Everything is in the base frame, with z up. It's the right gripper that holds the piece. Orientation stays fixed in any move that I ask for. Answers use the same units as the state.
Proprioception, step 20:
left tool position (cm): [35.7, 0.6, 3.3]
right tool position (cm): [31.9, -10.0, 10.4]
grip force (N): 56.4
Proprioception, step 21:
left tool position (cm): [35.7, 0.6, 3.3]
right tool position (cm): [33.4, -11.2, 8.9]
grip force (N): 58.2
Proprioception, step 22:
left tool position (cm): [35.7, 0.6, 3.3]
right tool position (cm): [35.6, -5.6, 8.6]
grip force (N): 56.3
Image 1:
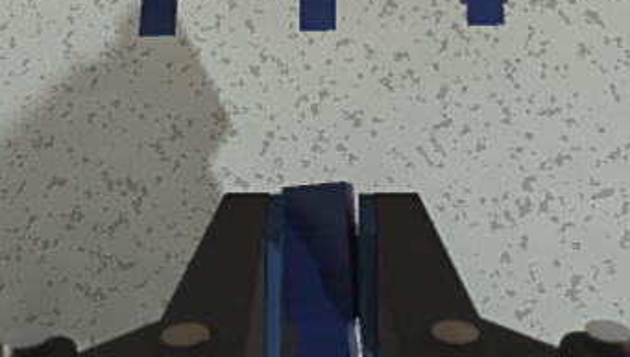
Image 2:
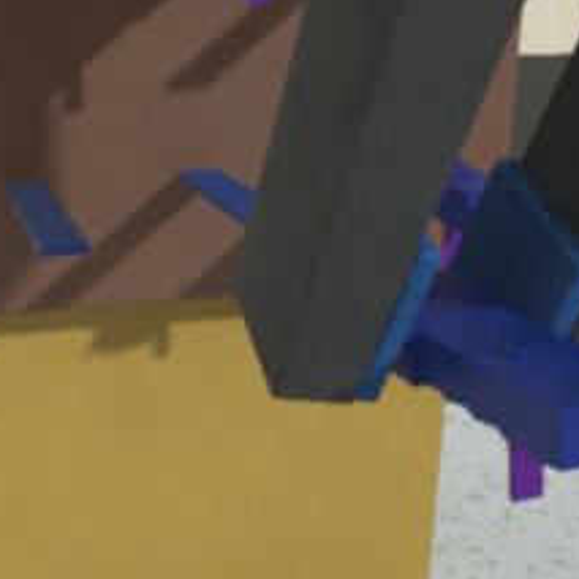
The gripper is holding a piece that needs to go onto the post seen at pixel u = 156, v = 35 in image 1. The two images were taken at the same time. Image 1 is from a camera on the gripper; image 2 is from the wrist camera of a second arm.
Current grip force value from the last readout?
56.3 N
